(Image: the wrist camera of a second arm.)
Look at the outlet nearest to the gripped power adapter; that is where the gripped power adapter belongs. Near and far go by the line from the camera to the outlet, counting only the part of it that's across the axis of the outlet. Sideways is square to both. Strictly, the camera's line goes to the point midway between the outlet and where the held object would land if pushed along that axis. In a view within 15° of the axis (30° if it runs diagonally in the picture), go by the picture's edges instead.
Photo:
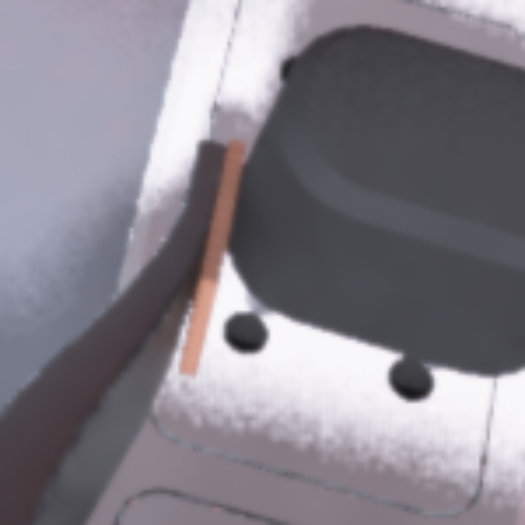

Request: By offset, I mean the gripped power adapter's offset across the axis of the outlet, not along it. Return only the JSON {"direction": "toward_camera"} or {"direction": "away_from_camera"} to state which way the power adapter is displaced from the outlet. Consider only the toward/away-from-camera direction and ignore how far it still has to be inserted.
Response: {"direction": "toward_camera"}
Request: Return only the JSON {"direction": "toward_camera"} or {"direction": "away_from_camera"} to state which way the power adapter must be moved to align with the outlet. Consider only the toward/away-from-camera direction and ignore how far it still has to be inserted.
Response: {"direction": "away_from_camera"}
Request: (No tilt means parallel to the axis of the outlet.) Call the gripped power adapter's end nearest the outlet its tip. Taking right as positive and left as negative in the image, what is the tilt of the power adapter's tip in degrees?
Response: -3.5°
